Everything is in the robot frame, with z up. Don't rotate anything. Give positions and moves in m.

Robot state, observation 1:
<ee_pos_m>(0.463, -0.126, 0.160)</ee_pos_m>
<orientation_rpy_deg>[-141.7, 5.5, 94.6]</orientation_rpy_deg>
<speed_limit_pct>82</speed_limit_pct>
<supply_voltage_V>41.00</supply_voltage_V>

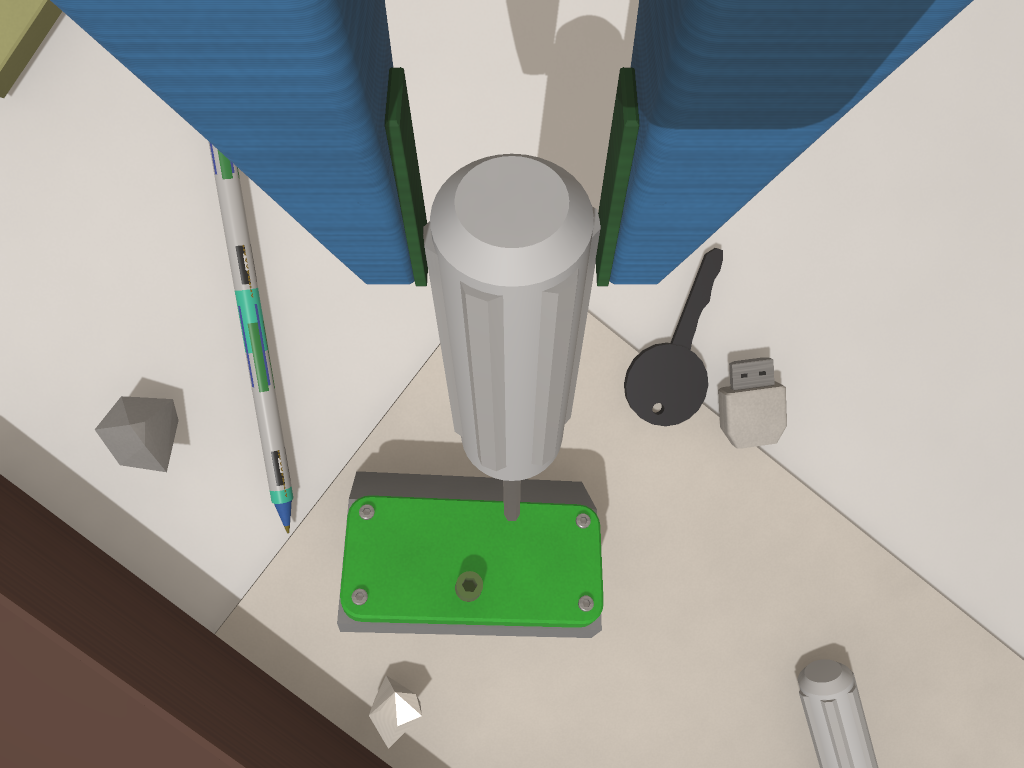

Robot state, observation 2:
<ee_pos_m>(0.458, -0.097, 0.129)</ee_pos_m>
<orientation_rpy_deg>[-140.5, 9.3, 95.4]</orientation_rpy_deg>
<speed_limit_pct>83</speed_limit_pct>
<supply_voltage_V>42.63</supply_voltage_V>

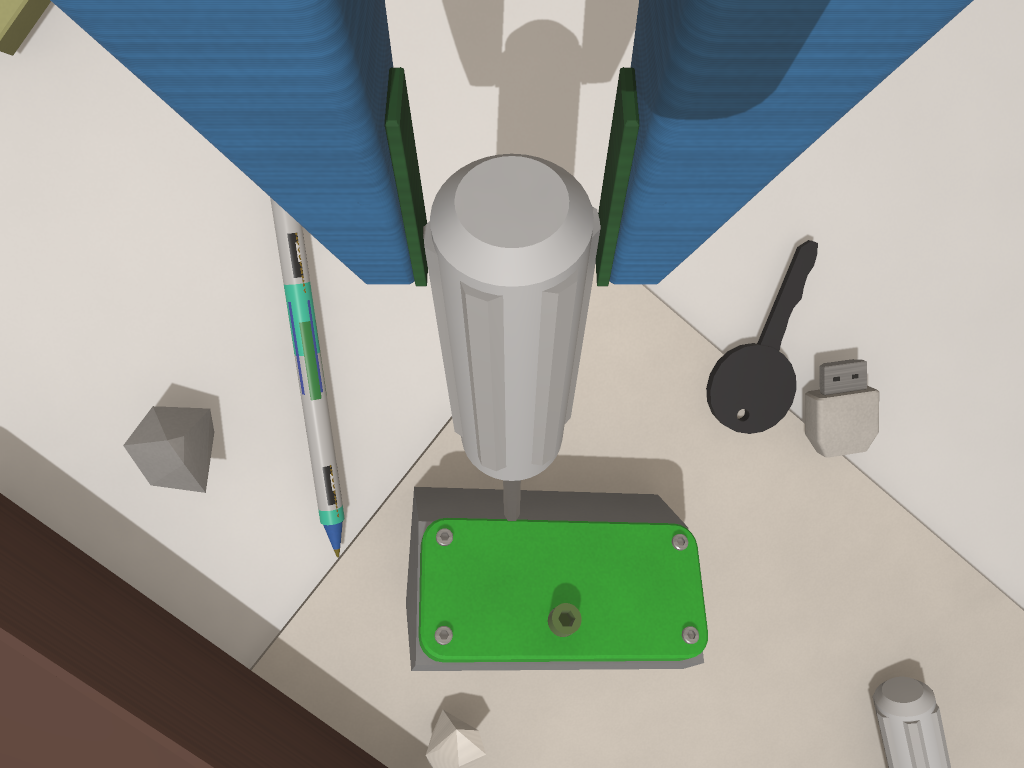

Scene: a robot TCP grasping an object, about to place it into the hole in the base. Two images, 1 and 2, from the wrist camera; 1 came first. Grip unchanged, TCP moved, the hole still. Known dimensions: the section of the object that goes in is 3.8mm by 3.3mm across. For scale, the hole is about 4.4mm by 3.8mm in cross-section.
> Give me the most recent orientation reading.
[-140.5, 9.3, 95.4]
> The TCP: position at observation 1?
(0.463, -0.126, 0.160)
